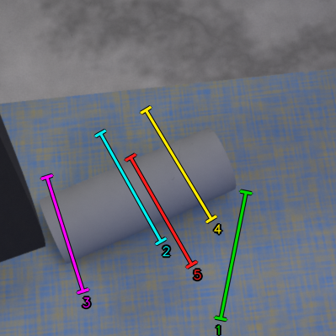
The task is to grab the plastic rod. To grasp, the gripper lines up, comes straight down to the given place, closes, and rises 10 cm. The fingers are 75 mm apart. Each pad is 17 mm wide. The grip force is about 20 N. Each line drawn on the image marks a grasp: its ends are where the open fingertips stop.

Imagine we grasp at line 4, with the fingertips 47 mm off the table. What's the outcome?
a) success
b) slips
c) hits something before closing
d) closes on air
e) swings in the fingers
d
